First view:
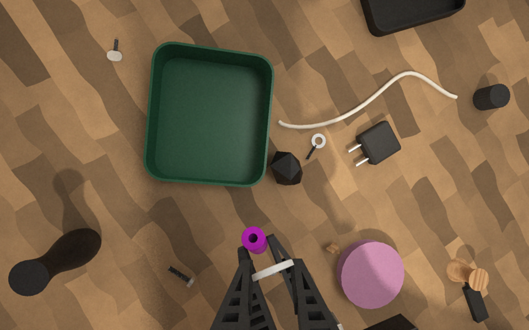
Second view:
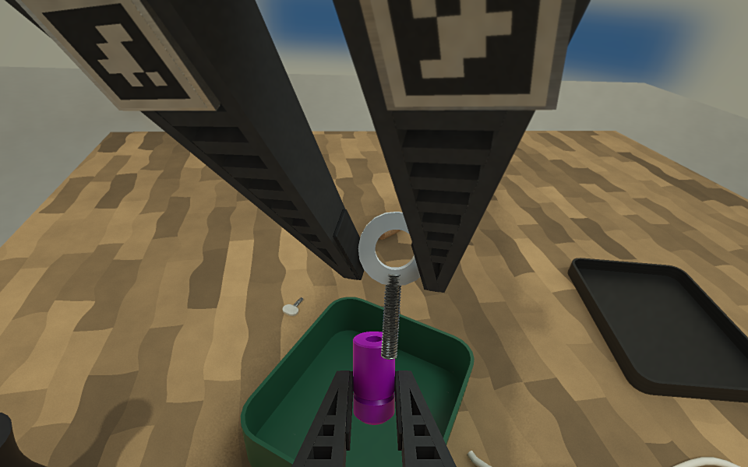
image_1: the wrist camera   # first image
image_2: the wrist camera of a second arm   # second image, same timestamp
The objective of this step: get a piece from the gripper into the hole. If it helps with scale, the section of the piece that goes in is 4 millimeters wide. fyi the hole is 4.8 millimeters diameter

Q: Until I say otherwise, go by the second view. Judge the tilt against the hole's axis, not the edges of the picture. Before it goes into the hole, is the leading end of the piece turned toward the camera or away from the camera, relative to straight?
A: away
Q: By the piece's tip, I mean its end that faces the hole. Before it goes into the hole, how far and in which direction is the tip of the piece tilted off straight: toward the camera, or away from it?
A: 2° away from the camera
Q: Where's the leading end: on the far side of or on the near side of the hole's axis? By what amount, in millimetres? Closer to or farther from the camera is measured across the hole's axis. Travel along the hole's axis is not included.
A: near side, 18.9 mm
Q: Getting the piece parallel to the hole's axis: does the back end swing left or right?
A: left
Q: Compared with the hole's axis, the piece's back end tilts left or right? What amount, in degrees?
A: right, 3 deg
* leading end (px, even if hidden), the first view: (272, 271)
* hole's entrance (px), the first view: (252, 238)
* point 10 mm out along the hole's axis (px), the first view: (250, 235)
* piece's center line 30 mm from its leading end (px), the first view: (272, 269)
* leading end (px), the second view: (388, 356)
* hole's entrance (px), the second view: (374, 338)
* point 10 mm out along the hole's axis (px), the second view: (374, 305)
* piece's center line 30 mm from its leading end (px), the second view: (396, 234)
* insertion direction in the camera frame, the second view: [0.00, 0.99, 0.12]
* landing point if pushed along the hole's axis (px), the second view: (388, 367)
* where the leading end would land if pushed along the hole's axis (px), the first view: (272, 271)
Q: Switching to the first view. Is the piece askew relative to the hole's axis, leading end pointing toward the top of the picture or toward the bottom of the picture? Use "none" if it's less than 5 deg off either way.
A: none
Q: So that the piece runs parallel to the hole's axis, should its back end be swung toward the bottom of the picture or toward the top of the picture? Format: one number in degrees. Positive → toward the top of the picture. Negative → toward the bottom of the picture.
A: 1
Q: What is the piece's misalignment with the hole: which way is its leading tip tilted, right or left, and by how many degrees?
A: Left, 3 degrees
